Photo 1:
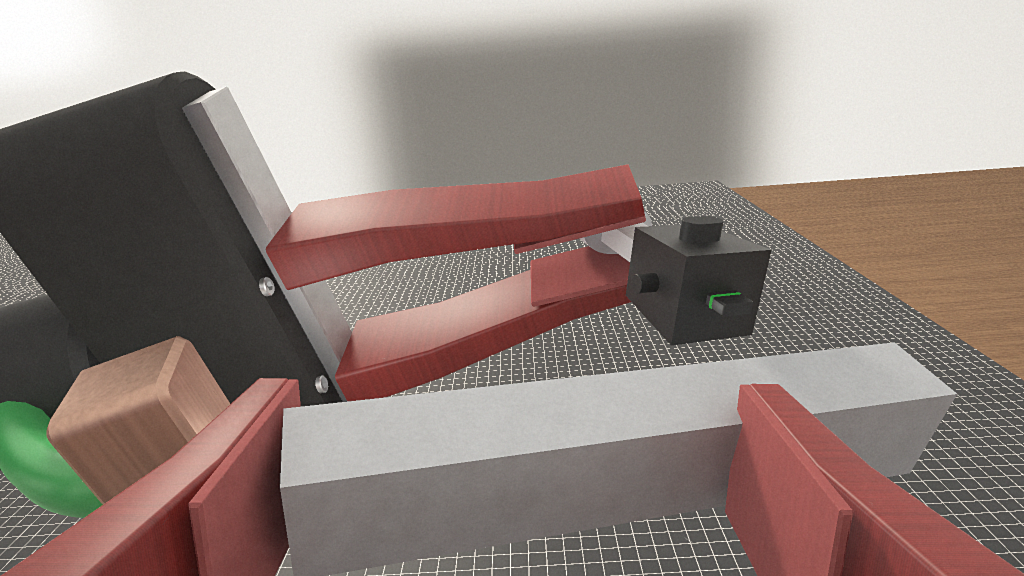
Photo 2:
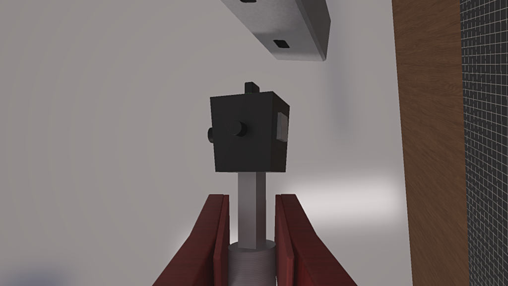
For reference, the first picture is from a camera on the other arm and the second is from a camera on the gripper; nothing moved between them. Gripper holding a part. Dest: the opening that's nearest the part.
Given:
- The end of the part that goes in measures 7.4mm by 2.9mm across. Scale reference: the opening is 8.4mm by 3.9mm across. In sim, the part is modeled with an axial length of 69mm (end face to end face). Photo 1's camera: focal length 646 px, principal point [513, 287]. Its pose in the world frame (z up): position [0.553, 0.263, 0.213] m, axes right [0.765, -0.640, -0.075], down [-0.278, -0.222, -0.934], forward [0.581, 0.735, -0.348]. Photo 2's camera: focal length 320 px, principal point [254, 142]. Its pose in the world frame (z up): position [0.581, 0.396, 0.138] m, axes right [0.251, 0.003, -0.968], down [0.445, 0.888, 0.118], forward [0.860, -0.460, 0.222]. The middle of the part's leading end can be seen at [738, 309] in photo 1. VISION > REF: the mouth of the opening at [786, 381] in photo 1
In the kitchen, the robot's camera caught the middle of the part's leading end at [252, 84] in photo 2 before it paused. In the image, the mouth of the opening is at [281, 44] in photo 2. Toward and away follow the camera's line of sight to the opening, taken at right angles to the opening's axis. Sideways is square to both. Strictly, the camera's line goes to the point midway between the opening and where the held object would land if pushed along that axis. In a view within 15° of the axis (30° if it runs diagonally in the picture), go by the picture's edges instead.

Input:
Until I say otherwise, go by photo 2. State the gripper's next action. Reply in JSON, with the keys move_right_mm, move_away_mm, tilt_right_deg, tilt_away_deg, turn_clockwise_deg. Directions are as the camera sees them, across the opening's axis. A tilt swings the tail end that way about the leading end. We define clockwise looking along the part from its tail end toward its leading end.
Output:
{"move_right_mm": 8.1, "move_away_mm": 1.3, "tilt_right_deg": -7, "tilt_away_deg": 7, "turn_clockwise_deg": 1}
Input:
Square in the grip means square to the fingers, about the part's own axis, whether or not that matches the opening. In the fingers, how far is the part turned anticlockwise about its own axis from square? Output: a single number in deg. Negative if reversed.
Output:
21
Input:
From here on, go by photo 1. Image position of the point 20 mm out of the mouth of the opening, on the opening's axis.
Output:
[731, 322]
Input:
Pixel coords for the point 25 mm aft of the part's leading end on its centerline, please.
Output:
[671, 265]
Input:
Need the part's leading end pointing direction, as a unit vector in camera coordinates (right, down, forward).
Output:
[0.33, 0.39, -0.86]
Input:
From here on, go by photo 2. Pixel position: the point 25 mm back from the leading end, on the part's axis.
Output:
[252, 160]
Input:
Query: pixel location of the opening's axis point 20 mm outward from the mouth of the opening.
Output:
[274, 103]
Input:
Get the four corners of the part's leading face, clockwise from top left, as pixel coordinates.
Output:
[244, 82], [252, 81], [259, 87], [252, 88]
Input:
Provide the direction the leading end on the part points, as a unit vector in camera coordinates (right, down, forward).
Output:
[0.00, -0.99, 0.11]
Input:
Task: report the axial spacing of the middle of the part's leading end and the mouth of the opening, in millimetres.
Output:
15.0
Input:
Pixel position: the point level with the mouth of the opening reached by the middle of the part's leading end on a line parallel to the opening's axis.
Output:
[257, 40]
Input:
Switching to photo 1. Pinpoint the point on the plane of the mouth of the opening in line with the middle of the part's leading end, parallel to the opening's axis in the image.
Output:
[781, 354]
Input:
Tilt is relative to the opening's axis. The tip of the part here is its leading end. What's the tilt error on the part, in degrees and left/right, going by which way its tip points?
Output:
9° right
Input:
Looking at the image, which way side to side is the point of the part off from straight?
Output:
Right
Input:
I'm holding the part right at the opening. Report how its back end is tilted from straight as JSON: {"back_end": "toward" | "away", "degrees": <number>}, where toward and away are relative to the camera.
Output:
{"back_end": "away", "degrees": 3}
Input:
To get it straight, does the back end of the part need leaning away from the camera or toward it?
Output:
Toward the camera
